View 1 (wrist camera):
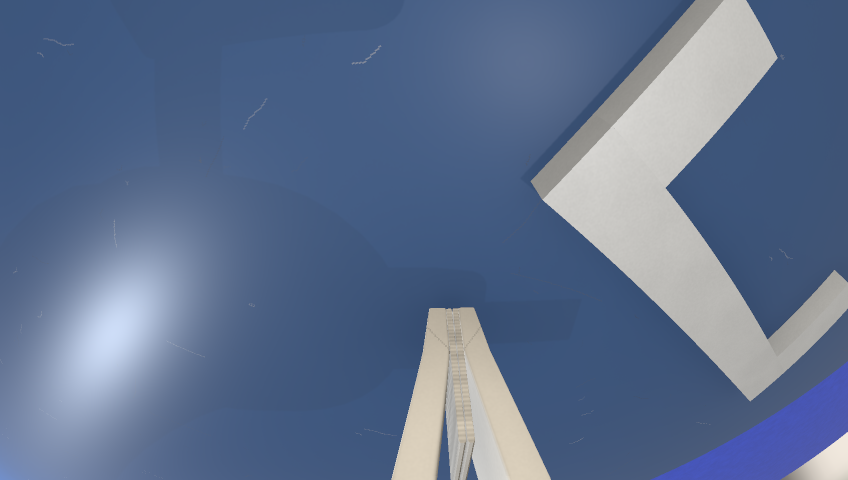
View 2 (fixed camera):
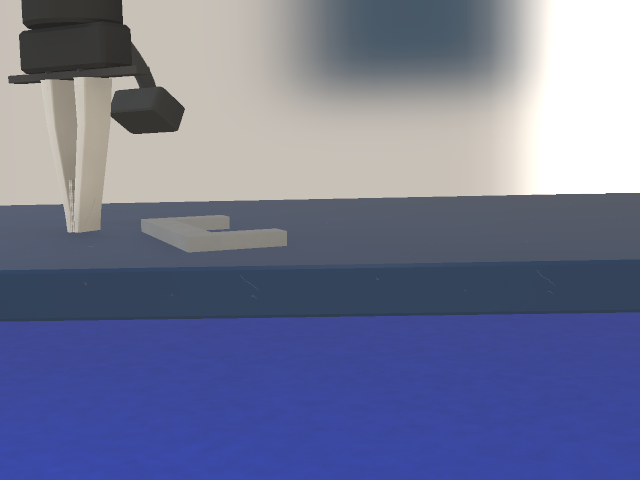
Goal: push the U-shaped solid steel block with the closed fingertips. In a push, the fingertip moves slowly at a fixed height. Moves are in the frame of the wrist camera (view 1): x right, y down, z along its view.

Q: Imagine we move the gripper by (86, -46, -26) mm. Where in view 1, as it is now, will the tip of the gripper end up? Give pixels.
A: (758, 172)

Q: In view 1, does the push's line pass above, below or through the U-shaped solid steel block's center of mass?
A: Above it

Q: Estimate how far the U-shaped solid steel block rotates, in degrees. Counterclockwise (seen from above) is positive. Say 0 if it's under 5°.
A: -32

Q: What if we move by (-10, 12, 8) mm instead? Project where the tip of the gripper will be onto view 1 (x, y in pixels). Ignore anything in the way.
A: (414, 371)
